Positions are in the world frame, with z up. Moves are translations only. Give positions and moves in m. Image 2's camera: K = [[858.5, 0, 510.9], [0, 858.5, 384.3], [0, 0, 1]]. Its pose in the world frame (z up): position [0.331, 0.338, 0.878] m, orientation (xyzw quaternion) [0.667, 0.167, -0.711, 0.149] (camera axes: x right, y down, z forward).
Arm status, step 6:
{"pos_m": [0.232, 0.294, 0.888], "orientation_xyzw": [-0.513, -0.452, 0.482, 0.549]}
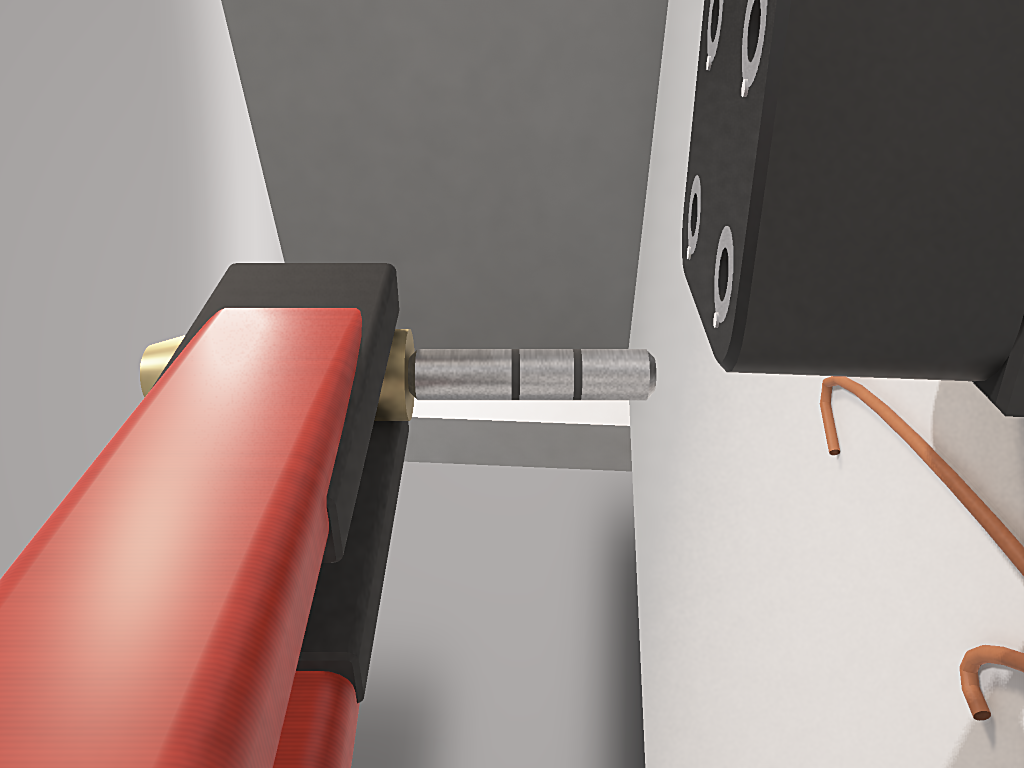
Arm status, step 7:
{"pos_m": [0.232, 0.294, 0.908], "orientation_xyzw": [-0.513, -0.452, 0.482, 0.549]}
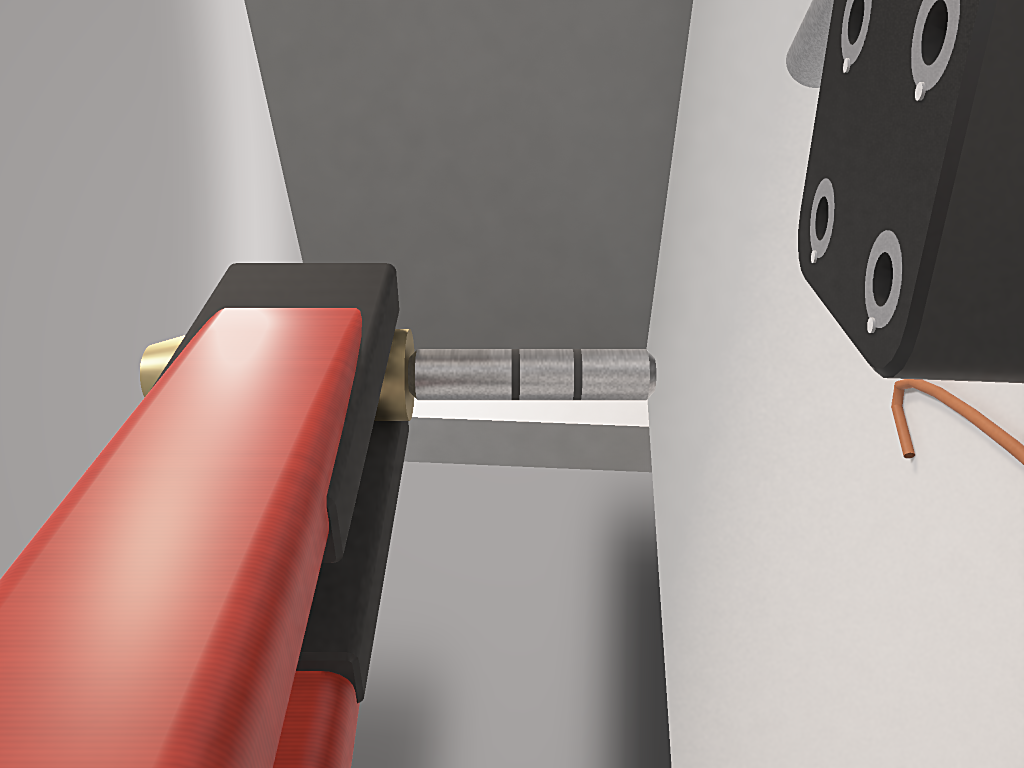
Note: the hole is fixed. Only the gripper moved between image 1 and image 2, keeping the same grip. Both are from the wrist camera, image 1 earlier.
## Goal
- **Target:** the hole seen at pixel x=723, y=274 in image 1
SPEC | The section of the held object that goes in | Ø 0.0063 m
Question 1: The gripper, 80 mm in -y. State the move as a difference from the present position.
[0.000, -0.080, 0.000]

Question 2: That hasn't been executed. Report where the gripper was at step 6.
[0.232, 0.294, 0.888]
